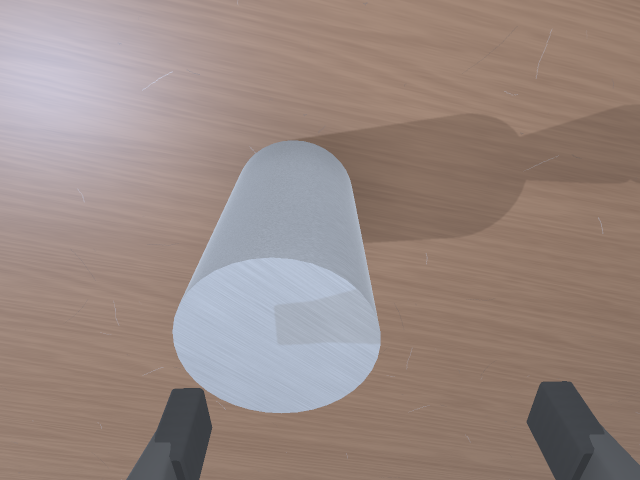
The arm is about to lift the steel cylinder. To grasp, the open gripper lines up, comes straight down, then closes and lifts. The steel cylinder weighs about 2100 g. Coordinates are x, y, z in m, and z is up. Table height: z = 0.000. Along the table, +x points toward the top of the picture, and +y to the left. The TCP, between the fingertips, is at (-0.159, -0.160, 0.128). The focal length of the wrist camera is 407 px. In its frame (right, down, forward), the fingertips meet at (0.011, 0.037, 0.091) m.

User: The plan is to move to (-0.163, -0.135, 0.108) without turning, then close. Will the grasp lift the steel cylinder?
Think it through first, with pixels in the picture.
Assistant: Open fingertips: (133, 352) and (398, 347)
Their height above the table: 0.108 m
Way in: clear.
Between the pads: nothing. They close 0.004 m short of it.
Answer: No

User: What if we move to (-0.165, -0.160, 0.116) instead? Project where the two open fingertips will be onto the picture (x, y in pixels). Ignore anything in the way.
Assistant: (222, 383) and (504, 378)

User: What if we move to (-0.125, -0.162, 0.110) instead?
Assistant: (215, 236) and (541, 229)
